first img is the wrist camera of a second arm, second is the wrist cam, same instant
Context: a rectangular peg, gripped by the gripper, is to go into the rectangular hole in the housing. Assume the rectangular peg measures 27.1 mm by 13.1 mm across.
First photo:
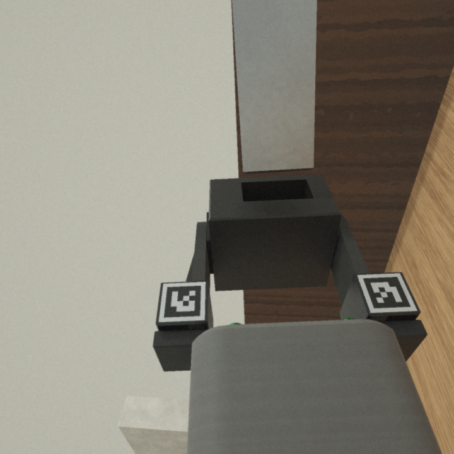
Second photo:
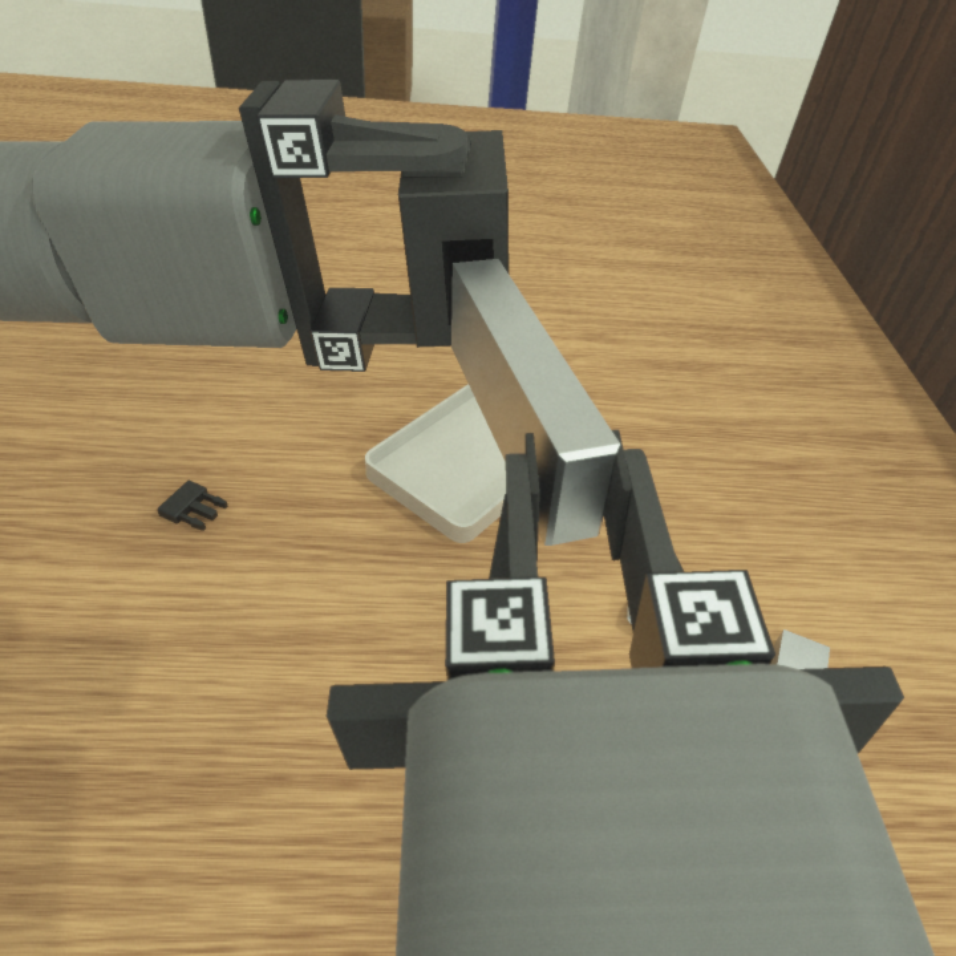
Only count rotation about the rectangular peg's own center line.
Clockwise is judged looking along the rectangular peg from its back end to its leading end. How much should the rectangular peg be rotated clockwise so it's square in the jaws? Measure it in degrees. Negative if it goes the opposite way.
-5
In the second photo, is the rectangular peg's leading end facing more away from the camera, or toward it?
Away
